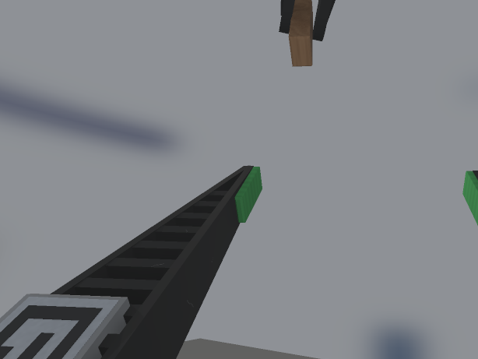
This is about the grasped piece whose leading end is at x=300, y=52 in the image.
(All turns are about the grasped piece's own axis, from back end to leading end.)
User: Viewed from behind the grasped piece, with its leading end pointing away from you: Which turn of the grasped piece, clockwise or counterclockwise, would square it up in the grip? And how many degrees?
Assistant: Counterclockwise, 16°
